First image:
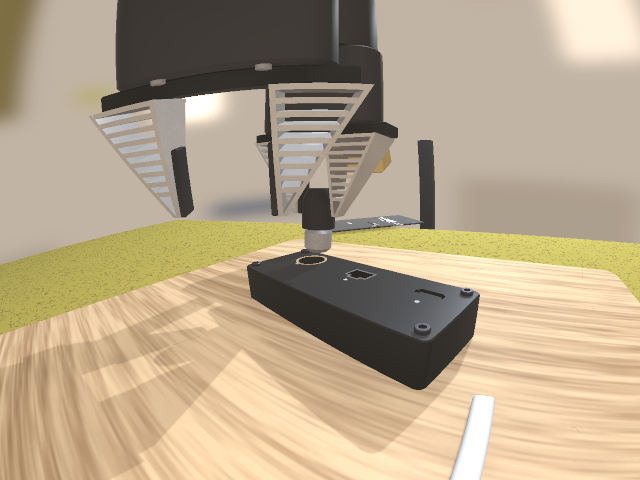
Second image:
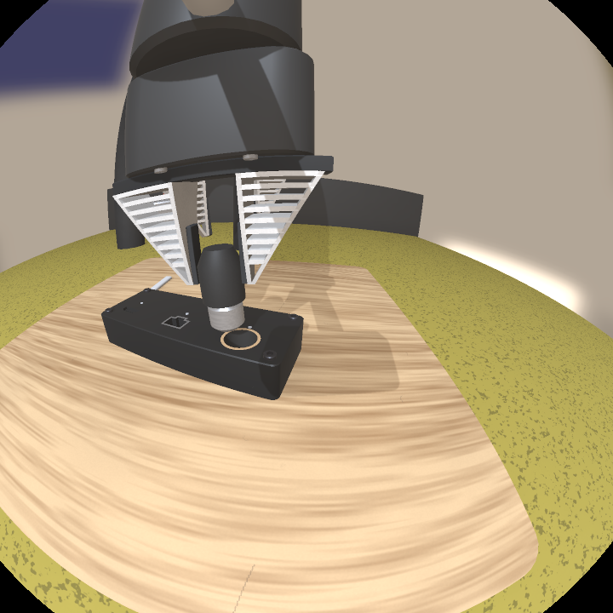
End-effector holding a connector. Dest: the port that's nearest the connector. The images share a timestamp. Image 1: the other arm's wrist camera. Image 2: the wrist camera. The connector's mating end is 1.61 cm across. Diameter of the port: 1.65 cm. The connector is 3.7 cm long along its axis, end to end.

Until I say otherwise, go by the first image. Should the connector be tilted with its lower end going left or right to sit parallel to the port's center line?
Right
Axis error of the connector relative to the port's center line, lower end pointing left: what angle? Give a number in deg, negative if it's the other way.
4
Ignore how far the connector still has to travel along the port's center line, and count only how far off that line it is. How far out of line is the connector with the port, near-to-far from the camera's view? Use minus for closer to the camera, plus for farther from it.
-3.4 mm
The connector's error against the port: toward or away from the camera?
Toward
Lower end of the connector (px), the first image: (318,250)
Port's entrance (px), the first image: (311,260)
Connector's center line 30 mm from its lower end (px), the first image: (318,200)
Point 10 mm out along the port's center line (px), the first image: (310,244)
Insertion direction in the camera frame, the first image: [0.06, 0.97, 0.22]
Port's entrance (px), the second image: (240,338)
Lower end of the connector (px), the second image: (228,325)
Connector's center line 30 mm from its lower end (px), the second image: (219,263)
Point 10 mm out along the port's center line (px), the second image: (239,319)
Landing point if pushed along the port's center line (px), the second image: (229,337)
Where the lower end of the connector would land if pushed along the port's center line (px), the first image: (318,261)
